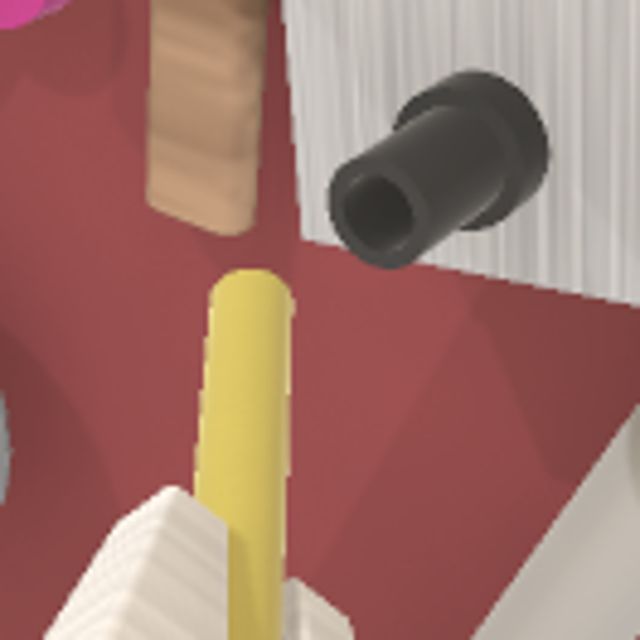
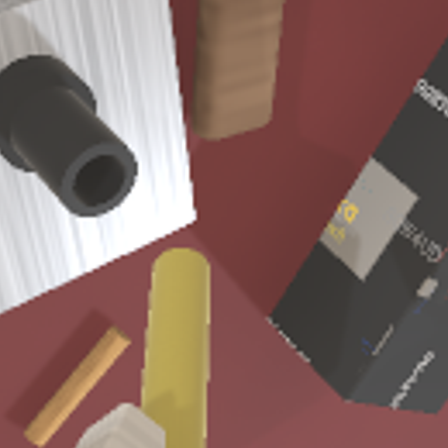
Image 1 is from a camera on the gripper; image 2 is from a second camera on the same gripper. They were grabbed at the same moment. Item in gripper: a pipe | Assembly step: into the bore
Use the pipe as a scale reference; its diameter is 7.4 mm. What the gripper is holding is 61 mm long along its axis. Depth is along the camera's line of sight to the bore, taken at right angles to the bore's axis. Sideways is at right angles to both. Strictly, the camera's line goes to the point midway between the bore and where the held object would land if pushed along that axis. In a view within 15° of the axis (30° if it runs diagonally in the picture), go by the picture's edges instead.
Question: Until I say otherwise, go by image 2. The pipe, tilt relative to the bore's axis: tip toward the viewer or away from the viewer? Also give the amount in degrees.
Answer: 24° away
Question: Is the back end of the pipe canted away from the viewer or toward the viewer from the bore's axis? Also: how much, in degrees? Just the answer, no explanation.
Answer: 24° toward
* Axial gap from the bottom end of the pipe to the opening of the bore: 2.22 cm
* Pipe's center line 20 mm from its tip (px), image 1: x=243, y=440
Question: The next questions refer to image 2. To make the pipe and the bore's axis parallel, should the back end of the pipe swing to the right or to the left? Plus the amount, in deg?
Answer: 24° right
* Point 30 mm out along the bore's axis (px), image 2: x=215, y=306
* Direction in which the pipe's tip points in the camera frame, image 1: [0.00, -0.63, 0.77]
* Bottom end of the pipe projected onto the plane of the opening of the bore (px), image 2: x=98, y=181
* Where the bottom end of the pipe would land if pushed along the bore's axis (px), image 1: x=379, y=214
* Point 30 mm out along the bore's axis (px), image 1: x=198, y=336
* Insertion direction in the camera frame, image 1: [0.54, -0.45, 0.71]
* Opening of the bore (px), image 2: x=99, y=180
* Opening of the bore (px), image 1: x=377, y=213
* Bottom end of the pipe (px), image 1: x=251, y=302
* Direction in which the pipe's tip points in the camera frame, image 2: [0.00, -0.63, 0.77]
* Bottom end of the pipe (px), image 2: x=181, y=272
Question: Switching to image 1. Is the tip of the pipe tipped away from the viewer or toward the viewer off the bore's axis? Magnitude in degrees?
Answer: 21° away
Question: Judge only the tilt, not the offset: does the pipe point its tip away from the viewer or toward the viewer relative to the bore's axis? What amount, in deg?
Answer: 21° away
